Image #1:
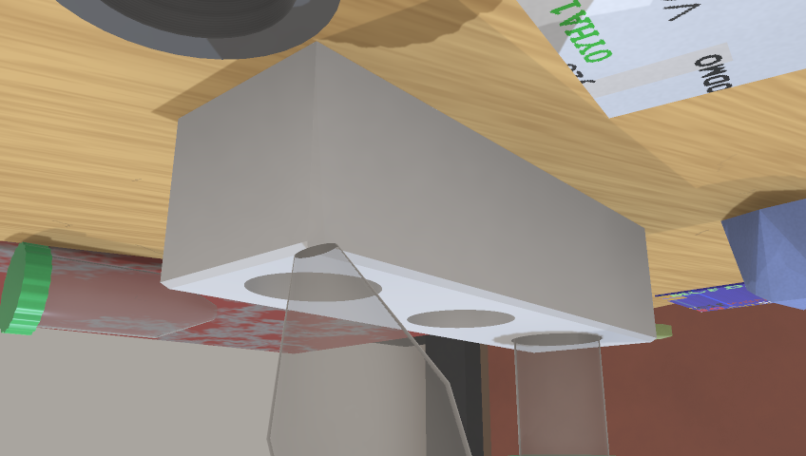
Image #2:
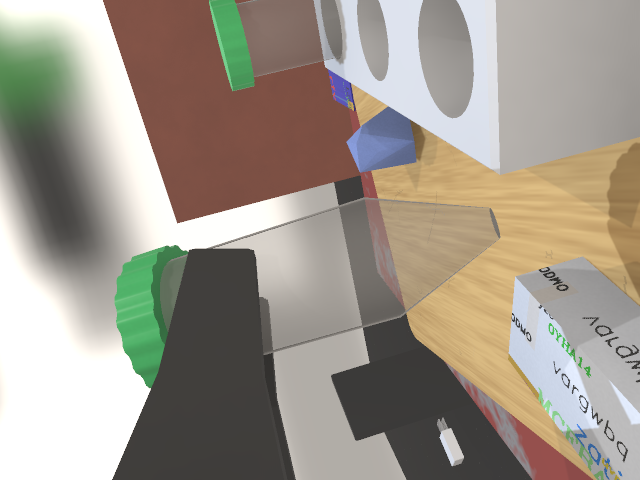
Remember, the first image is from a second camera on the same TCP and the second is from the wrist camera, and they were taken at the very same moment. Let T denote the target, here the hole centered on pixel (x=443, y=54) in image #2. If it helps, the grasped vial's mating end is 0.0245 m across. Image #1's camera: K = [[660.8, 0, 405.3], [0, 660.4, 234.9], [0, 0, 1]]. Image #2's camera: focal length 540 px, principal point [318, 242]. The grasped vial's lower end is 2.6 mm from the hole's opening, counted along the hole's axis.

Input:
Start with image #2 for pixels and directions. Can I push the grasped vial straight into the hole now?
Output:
No. Tilt the grasped vial's rear end 4 deg toward the top of the picture and 17 deg to the near side, pivoting on its leading end. Shift the grasped vial 34 mm toward the top of the picture and 12 mm to the far side. Then guide it straight in.
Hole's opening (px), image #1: [314, 288]
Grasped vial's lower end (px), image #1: [316, 250]
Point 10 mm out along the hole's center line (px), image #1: [311, 341]
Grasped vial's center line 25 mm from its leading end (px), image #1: [365, 433]
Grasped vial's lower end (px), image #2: [494, 223]
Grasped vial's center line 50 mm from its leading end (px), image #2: [252, 295]
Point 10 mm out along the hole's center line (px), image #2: [397, 65]
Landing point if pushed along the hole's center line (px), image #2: [507, 219]
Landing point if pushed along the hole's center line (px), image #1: [316, 232]
